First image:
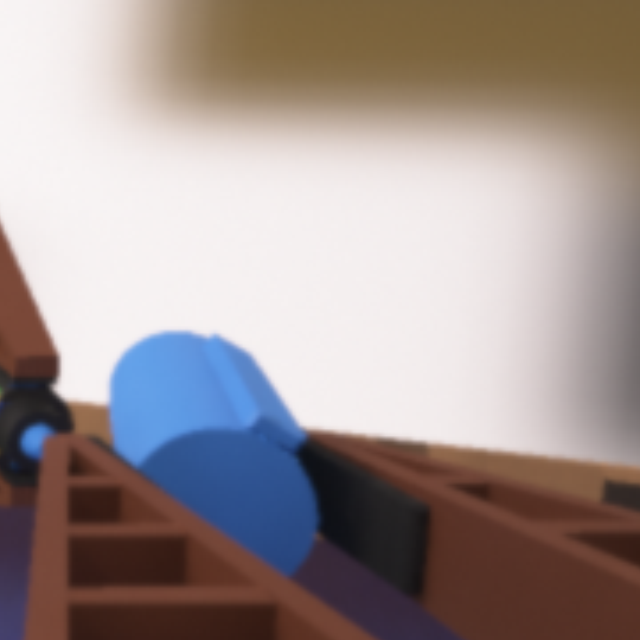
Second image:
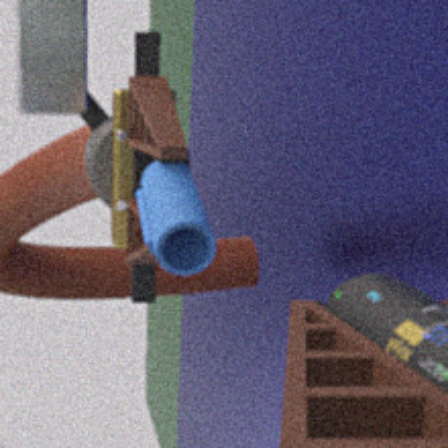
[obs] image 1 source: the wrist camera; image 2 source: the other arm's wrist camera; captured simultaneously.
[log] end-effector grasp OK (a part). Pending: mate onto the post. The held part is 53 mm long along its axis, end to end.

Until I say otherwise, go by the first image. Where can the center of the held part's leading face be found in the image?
(175, 392)
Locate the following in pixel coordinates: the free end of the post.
(48, 451)
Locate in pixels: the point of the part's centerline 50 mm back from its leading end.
(215, 504)
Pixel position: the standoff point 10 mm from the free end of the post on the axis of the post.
(63, 467)
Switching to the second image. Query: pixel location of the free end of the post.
(345, 300)
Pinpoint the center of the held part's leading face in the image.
(186, 249)
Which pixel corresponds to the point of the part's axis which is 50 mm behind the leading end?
(167, 185)
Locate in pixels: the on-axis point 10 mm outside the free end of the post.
(330, 288)
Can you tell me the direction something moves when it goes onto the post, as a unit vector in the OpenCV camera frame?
[0.00, 0.17, -0.99]
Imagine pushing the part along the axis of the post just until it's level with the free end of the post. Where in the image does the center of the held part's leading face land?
(224, 302)
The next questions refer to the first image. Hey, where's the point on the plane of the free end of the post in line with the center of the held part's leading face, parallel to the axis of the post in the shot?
(56, 315)
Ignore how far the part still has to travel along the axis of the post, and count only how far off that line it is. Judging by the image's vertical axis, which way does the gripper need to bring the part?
Down
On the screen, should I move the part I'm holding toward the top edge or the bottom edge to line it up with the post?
bottom
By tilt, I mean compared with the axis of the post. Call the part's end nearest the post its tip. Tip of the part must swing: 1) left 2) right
1
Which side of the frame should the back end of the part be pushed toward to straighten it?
Right
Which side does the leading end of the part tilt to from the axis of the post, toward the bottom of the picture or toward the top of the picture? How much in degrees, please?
0 deg
